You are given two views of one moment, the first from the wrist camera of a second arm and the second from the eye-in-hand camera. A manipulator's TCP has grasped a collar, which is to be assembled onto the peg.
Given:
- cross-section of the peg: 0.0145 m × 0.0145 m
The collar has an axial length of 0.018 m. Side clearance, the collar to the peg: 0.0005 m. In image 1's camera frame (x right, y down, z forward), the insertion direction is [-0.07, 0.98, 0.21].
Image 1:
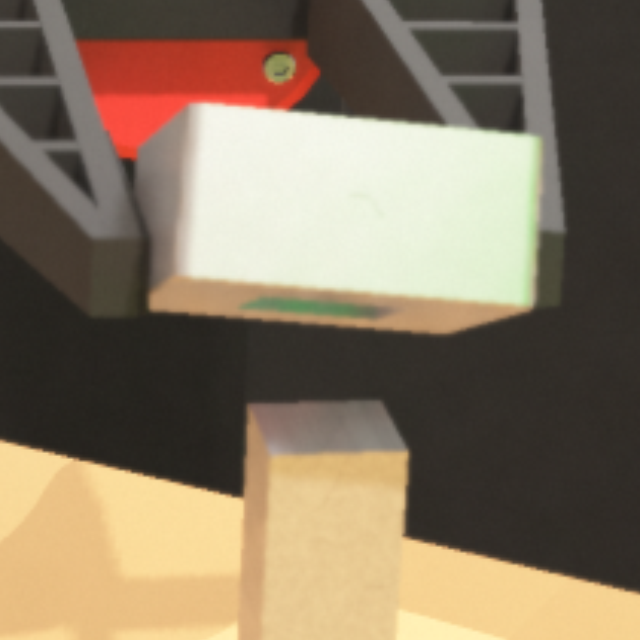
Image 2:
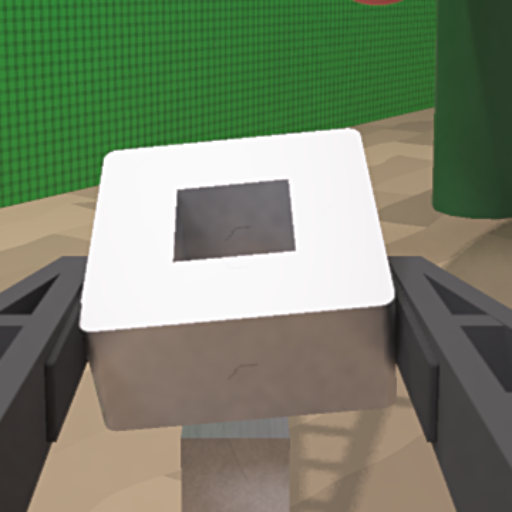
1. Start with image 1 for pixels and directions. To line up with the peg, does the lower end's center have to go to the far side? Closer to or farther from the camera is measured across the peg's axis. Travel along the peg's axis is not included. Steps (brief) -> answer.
Image 1: lower end at x=321, y=308, peg at x=327, y=427
Image 2: lower end at x=246, y=317, peg at x=235, y=414
Let g be the gap along the axis, d the offset away from image 1's camera, and s the offset to the right in image 1
s ≈ -1.3 mm
In image 1 it looks 12.3 mm out along the axis: 0.93 g + 0.37 d = 12.3
In image 2 it looks 13.0 mm out along the axis: 0.91 g - 0.41 d + 0.09 s = 13.0
Solving: g = 13.8 mm, d = -1.4 mm
Final answer: Yes

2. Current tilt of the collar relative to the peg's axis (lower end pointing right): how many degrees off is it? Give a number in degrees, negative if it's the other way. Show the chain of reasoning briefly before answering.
Lower end at x=321, y=308
10 mm back along its center line: x=327, y=214
If it were straight, that would be at x=326, y=217
The difference has a component of 1.7 px right
At about 9.54 px/mm, that's 1.7 / 9.54 = 0.2 mm
Its tail end leans asin(0.2 / 10) = 1° that way, so its lower end points left
Final answer: -1

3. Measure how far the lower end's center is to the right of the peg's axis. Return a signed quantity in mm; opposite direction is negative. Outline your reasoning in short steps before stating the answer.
Lower end at x=321, y=308, peg at x=327, y=427
Gap along the axis ≈ 13.8 mm
Pushed straight on, it lands at x=314, y=431
Its miss has a component of 12.4 px left
Scale that way ≈ 9.44 px/mm
Offset = 12.4 / 9.44 = 1.3 mm
Final answer: -1.3

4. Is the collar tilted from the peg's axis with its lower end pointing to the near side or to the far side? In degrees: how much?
25° to the near side
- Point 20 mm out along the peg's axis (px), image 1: x=336, y=248
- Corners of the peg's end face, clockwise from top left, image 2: x=186, y=392, x=285, y=392, x=289, y=437, x=180, y=437
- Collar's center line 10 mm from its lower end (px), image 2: x=239, y=262
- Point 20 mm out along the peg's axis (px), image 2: x=235, y=276
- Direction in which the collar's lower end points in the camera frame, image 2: [0.10, 0.83, 0.54]
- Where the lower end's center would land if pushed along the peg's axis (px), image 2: x=246, y=411

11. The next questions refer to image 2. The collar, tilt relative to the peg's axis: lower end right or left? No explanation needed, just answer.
Right
